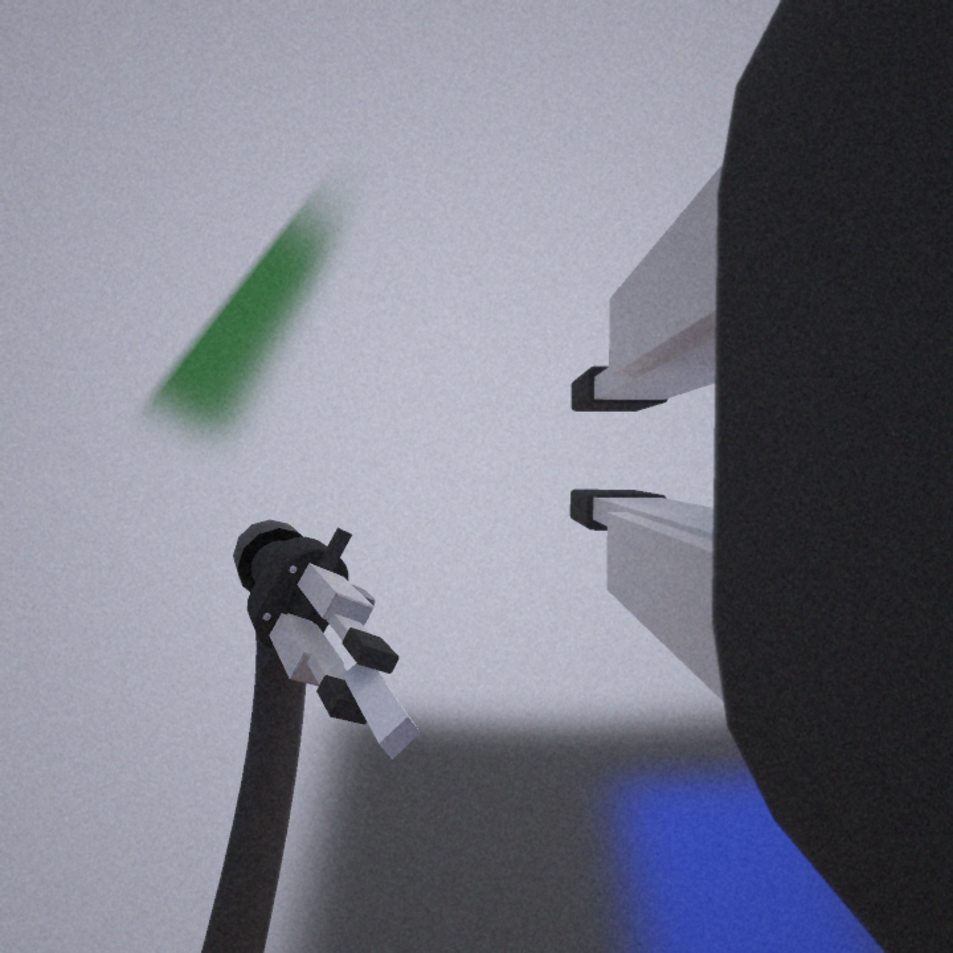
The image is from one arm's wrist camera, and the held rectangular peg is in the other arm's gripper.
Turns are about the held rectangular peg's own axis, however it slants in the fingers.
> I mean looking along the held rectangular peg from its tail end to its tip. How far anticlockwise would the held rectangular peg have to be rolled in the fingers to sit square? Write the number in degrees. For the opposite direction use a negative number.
-28
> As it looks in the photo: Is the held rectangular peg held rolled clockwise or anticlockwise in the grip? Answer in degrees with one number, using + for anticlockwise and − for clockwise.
-28
